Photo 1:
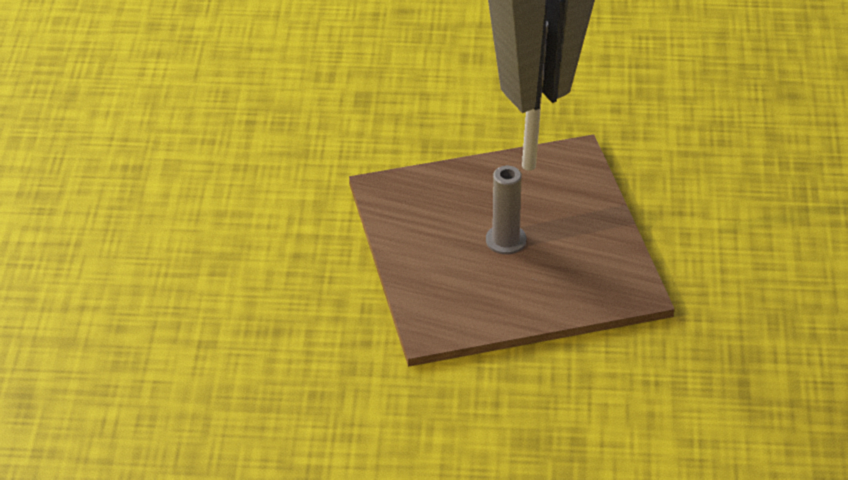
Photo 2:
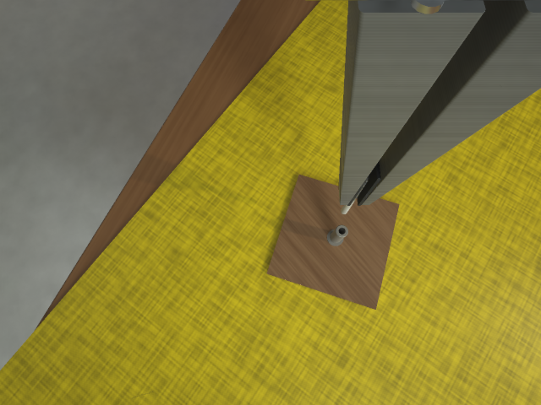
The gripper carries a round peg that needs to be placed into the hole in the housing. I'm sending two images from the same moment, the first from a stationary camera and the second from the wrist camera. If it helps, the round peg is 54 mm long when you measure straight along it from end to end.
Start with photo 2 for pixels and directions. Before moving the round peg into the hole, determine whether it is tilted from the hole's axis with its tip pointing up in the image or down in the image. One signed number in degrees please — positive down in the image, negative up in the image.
+3

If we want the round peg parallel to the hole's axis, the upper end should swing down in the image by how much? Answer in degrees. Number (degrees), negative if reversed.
+3

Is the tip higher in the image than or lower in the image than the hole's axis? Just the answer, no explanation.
Higher

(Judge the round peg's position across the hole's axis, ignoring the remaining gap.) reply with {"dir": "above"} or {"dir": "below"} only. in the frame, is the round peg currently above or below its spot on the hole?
{"dir": "above"}

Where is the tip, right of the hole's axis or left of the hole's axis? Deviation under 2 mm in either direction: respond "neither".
neither

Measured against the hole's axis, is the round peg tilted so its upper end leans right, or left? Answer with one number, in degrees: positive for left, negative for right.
0

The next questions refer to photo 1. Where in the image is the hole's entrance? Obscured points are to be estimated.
(507, 174)

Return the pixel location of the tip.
(529, 165)

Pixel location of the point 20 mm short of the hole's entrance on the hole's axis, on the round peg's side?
(508, 122)

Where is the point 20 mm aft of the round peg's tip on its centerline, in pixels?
(533, 114)

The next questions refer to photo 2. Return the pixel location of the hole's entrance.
(342, 230)

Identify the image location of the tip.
(344, 211)

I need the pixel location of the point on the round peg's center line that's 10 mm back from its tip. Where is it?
(347, 206)

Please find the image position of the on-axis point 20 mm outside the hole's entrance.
(348, 224)

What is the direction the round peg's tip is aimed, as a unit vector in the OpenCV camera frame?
[0.01, 0.33, 0.94]

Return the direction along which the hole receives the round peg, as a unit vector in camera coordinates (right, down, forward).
[0.00, 0.28, 0.96]

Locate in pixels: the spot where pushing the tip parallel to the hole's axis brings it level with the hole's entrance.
(340, 215)

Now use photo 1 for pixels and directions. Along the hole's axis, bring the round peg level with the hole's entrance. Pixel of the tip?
(528, 194)
